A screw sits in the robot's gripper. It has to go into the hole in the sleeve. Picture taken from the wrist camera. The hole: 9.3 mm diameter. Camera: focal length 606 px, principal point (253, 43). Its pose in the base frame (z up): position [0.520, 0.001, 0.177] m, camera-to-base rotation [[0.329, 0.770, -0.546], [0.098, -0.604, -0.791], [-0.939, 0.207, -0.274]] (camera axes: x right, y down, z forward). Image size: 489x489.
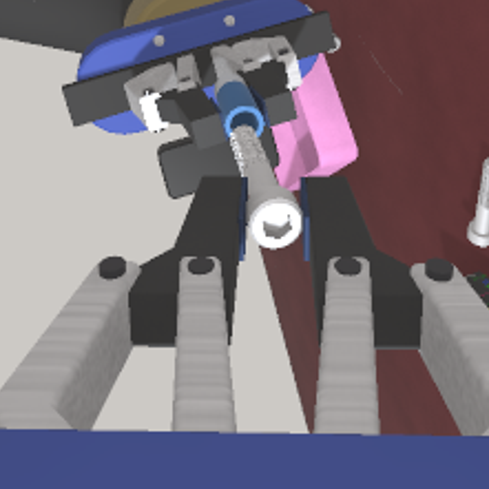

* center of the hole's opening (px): (244, 124)
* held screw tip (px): (243, 137)
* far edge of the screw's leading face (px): (247, 148)
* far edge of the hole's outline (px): (249, 137)
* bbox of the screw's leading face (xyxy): [230, 125, 255, 149]
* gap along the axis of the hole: 17 mm
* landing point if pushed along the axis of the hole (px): (236, 118)
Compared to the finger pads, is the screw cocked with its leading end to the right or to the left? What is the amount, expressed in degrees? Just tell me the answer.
left, 12°
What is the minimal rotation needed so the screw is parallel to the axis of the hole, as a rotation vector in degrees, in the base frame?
[0, -1, 3]
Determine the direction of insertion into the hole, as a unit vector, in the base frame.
[-0.74, -0.65, -0.17]
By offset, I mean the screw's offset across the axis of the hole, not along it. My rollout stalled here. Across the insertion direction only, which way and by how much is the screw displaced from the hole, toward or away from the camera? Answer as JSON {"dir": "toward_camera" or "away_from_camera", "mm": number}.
{"dir": "toward_camera", "mm": 3}
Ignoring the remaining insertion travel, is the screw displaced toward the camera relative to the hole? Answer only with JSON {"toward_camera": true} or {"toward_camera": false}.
{"toward_camera": true}
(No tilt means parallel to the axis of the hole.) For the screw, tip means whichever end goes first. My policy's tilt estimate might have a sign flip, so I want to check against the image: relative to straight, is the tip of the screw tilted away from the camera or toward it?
The tip is tilted toward the camera.
